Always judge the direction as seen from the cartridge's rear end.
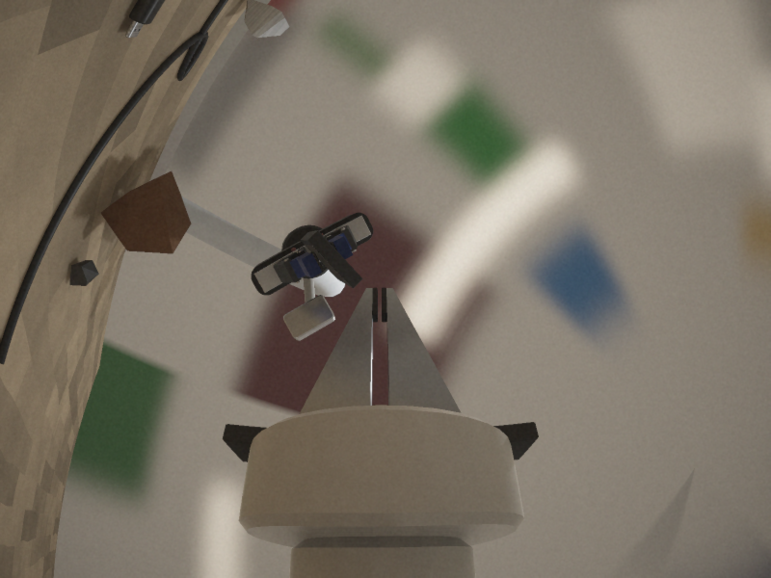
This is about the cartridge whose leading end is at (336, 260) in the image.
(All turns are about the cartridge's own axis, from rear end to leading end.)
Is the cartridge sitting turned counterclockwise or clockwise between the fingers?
clockwise
